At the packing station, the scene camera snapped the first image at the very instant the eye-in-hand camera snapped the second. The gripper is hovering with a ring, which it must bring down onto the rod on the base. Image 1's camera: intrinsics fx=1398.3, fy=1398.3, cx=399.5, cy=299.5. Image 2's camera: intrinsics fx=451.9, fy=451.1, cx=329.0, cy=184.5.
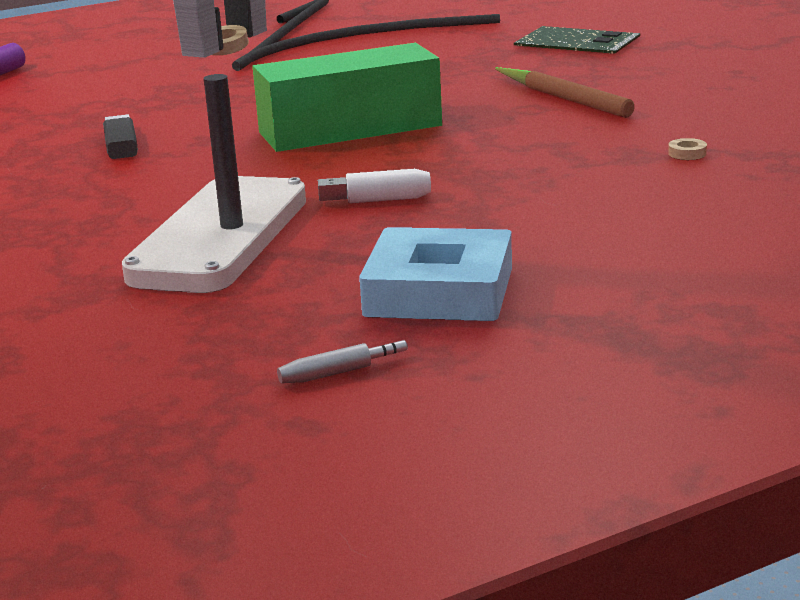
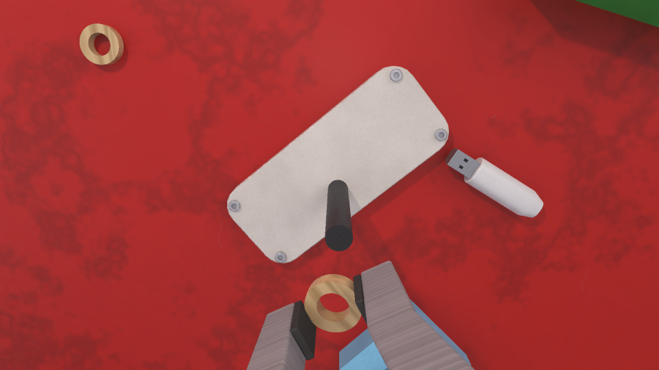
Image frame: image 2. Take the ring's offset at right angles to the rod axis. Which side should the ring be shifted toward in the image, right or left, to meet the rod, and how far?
Right, 1.3 mm
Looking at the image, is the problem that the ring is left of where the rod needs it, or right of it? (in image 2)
It's left of it.
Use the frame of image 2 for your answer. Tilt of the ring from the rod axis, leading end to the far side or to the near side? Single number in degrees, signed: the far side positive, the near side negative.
-4
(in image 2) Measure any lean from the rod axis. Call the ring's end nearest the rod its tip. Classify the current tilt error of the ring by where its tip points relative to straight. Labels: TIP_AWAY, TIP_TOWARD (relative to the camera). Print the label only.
TIP_TOWARD
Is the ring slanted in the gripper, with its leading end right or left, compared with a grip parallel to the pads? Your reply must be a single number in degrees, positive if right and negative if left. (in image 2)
9
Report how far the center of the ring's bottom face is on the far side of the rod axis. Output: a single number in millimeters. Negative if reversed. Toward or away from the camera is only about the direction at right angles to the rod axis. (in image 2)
13.4
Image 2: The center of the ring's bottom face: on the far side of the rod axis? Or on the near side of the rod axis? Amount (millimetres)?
13.4 mm to the far side
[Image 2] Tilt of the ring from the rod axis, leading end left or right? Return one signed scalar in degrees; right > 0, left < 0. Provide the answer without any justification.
9
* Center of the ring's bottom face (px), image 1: [226, 46]
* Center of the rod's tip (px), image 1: [215, 77]
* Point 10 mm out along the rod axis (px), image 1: [212, 51]
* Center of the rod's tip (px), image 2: [338, 238]
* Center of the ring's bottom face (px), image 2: [335, 298]
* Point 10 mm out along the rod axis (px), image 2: [339, 250]
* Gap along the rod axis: 14.3 mm
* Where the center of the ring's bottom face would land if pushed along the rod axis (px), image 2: [335, 276]
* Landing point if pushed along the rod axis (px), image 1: [230, 84]
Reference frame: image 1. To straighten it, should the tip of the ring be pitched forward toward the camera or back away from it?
The tip should be pitched forward toward the camera.
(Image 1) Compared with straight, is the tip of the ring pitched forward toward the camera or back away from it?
The tip is pitched back away from the camera.
